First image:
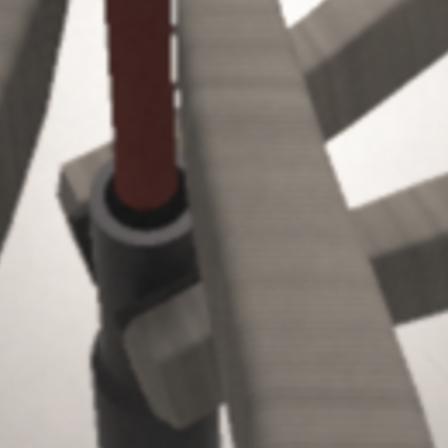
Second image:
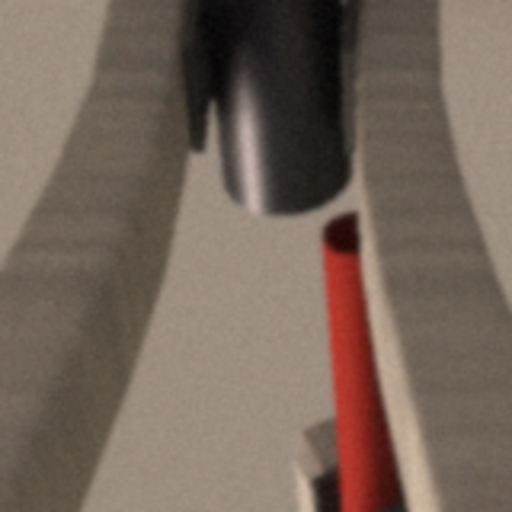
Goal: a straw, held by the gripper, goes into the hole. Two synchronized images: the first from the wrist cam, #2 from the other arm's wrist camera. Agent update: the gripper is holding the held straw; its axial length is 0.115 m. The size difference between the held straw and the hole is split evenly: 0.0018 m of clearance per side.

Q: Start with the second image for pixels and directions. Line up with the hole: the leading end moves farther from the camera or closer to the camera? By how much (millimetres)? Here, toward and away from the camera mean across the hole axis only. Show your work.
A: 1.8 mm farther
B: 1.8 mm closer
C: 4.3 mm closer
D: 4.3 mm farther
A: The second image: leading end at [352, 233], hole at [288, 170]
The first image: leading end at [146, 181], hole at [148, 193]
Let g be the gap along the axis, d the offset away from the second image's camera, and s the offset to the right in the second image
s ≈ 6.3 mm
In the second image it looks 7.4 mm out along the axis: 0.76 g - 0.65 d + 0.02 s = 7.4
In the first image it looks -0.1 mm across the axis (right is positive): -0.97 d + 0.26 s = -0.1
Solving: g = 11.1 mm, d = 1.8 mm
Answer: B

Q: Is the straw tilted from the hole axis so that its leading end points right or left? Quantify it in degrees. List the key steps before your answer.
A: Leading end at [352, 233]
30 mm back along its center line: [365, 425]
If it were straight, that would be at [366, 425]
The difference has a component of 0.3 px left
At about 8.45 px/mm, that's 0.3 / 8.45 = 0.0 mm
Its tail end leans asin(0.0 / 30) = 0° that way
Answer: 0 degrees
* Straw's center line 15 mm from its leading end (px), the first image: [142, 93]
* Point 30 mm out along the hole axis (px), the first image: [140, 20]
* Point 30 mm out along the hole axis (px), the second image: [307, 375]
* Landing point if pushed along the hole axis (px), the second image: [347, 153]
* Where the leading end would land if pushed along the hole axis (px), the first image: [149, 242]
